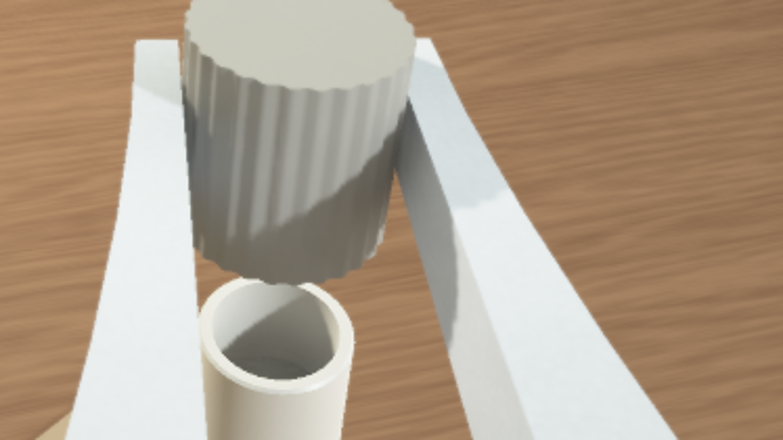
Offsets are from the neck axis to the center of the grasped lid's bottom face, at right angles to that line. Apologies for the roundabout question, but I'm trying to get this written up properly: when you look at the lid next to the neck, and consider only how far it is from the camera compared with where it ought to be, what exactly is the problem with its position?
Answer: It's too close to the camera
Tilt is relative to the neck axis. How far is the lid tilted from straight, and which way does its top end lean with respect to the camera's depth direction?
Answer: 2 degrees, top end away from the camera
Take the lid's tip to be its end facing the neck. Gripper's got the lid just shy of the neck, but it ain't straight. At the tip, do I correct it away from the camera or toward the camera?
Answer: Away
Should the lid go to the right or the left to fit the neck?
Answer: It should go to the right.
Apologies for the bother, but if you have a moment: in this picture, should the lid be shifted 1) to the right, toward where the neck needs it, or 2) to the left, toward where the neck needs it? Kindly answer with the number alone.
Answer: 1
